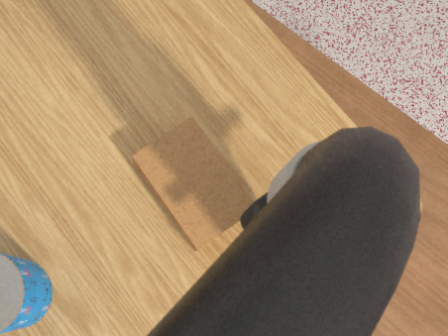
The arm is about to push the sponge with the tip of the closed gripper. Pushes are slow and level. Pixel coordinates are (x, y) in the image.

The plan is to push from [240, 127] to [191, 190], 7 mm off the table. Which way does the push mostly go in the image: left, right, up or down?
down

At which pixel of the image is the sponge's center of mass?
[193, 184]

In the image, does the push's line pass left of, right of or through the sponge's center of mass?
Through it

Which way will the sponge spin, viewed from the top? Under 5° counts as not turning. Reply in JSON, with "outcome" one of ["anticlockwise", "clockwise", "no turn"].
{"outcome": "no turn"}
